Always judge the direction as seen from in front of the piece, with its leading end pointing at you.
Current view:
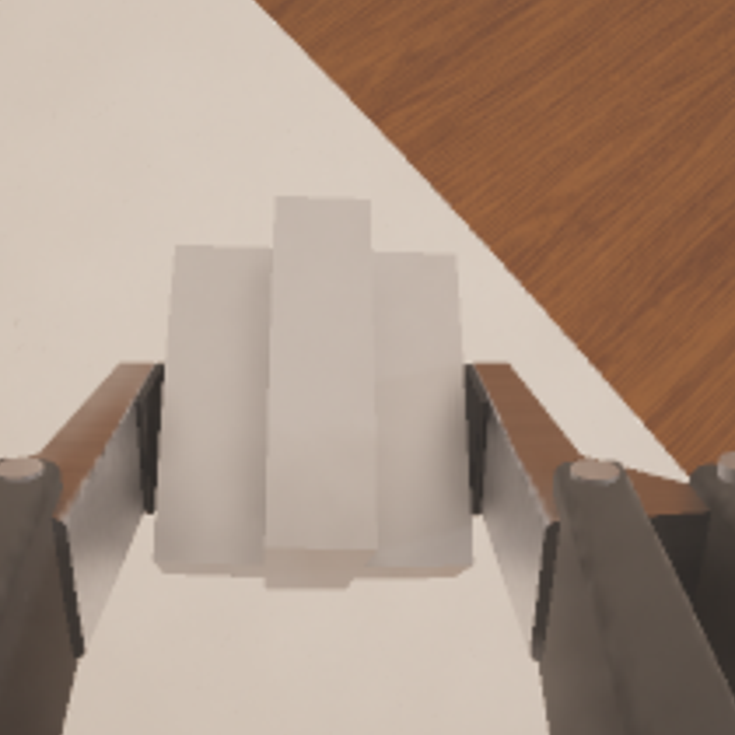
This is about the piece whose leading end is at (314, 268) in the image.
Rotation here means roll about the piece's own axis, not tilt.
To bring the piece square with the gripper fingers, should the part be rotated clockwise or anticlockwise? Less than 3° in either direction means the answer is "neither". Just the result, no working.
clockwise
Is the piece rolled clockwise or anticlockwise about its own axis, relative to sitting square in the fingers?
anticlockwise
